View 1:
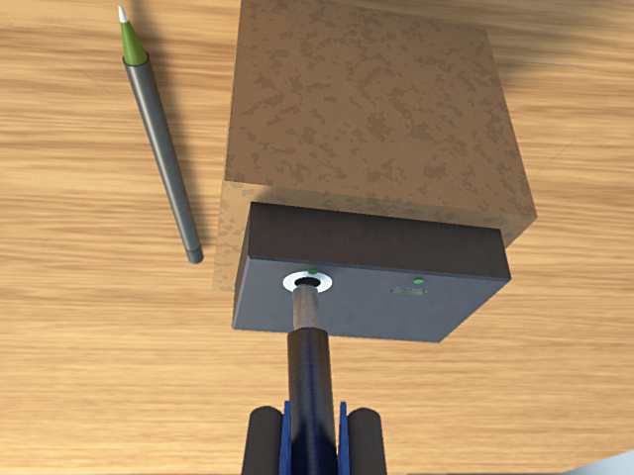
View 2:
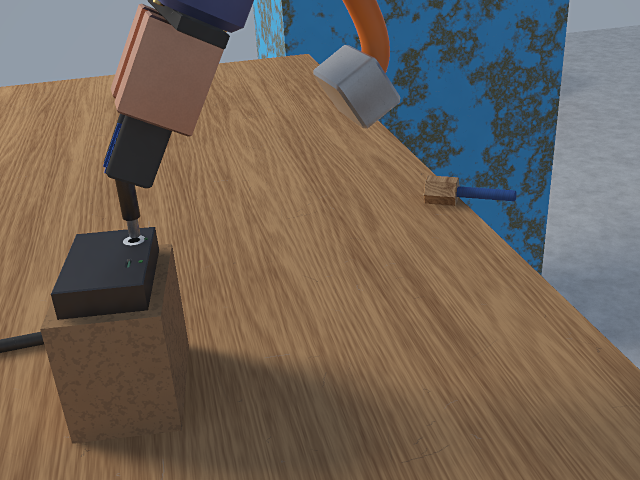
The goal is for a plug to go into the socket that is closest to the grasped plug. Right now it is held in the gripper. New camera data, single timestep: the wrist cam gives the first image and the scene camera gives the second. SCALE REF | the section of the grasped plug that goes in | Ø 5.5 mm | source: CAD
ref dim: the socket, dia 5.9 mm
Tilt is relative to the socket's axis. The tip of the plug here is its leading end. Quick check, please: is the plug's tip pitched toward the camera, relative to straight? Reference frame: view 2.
No
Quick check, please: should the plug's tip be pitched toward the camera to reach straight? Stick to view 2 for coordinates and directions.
Yes
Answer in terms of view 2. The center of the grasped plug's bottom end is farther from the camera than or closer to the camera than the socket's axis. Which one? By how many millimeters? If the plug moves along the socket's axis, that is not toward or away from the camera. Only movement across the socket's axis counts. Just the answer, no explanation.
0.5 mm farther
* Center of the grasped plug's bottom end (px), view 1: [305, 287]
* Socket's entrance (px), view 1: [307, 282]
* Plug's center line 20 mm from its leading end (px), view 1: [309, 378]
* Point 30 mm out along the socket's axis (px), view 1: [308, 424]
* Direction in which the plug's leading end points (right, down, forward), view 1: [-0.06, -0.85, 0.52]
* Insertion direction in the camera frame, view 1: [-0.02, -0.85, 0.52]
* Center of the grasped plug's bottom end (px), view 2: [135, 236]
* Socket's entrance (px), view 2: [134, 240]
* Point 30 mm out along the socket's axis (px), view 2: [123, 183]
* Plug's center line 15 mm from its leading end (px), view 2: [130, 209]
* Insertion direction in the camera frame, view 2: [0.05, 0.89, 0.46]
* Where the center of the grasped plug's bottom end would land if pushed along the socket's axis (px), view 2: [135, 239]
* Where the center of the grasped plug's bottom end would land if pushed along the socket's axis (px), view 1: [305, 281]
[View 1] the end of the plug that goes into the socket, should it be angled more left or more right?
right
